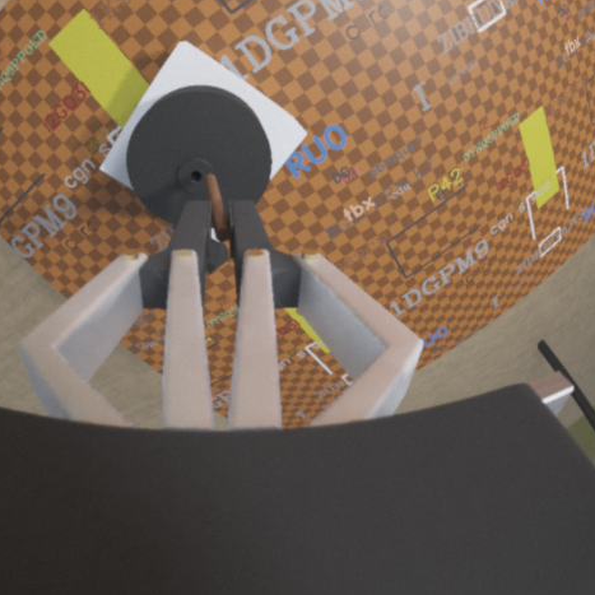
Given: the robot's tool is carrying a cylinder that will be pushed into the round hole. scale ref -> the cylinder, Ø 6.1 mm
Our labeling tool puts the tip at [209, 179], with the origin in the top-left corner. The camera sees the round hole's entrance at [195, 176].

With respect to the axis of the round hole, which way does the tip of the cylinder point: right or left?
left

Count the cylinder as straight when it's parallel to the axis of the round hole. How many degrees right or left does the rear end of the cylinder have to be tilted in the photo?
6.0° left.

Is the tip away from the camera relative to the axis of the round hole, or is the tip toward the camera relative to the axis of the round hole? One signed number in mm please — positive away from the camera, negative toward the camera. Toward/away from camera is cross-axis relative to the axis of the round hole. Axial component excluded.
-4

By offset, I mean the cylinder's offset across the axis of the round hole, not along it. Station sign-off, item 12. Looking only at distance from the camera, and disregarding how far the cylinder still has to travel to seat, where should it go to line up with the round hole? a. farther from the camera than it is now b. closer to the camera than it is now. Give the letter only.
a

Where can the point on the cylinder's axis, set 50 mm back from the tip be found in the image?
[220, 226]

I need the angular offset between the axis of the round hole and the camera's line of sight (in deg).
21.9°

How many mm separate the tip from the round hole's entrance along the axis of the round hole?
13 mm

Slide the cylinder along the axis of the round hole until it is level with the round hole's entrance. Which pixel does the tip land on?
[210, 170]

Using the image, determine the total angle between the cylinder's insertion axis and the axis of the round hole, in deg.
6.0°
